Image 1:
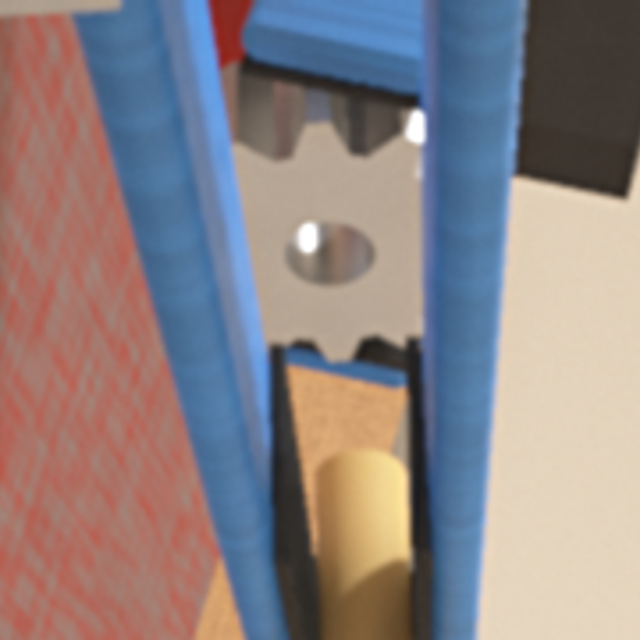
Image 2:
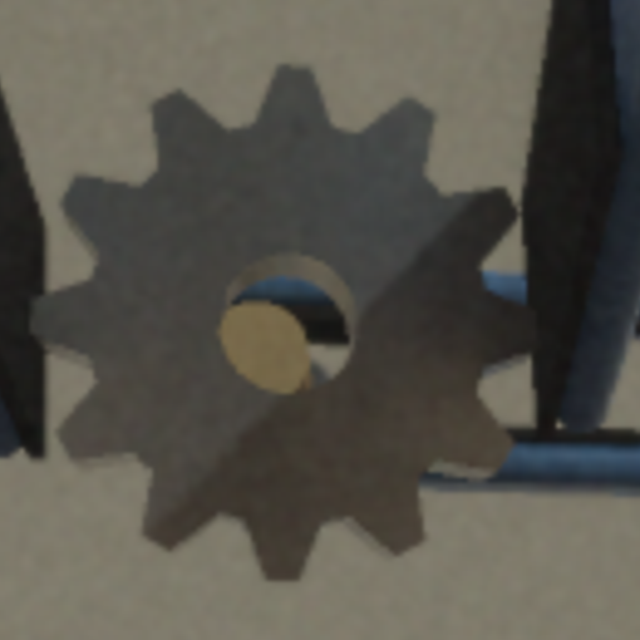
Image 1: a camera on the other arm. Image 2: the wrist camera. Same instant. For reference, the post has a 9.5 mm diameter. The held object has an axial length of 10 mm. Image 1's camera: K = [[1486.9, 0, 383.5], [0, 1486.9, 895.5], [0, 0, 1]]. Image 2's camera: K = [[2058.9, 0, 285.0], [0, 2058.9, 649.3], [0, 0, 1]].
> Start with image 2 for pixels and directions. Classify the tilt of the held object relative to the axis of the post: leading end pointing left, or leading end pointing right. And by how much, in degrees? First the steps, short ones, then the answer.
Leading end at [283, 341]
10 mm back along its center line: [288, 323]
If it were straight, that would be at [280, 324]
The difference has a component of 8.1 px right
At about 13.94 px/mm, that's 8.1 / 13.94 = 0.6 mm
Its tail end leans asin(0.6 / 10) = 3° that way, so its leading end points left
So: Left, 3°

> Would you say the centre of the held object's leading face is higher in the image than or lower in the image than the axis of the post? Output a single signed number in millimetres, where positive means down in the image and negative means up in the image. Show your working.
Leading end at [283, 341], post at [255, 355]
Gap along the axis ≈ 26.7 mm
Pushed straight on, it lands at [291, 379]
Its miss has a component of 24.6 px down in the image
Scale that way ≈ 11.2 px/mm
Offset = 24.6 / 11.2 = 2.2 mm
So: 2.2

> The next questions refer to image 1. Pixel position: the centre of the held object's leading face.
[329, 255]

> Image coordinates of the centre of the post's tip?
[359, 477]

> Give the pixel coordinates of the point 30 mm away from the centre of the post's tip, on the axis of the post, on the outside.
[349, 253]

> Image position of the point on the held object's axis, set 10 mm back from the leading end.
[327, 180]

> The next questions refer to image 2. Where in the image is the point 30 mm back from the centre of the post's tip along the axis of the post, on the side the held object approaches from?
[239, 307]

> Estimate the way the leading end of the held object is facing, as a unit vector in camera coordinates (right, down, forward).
[-0.03, -0.02, 1.00]

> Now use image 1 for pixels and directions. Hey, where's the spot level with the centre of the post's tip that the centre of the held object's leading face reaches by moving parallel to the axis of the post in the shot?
[337, 459]
